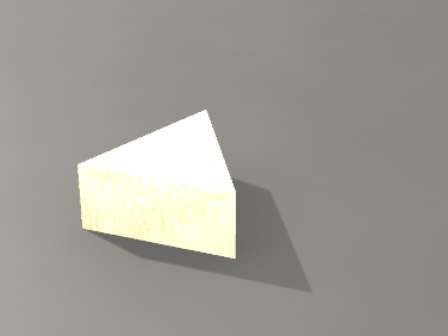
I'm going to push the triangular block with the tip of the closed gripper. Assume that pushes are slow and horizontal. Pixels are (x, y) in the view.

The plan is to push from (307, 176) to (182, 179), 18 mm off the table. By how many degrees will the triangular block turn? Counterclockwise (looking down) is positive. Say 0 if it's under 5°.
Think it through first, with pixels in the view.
In the view, it goes mostly left.
The center of mass is at (174, 185). Projected to the push's height, it's at (173, 169).
The push's line passes below the center of mass.
Pushing left, below the center of mass, turns it clockwise.
Answer: -27
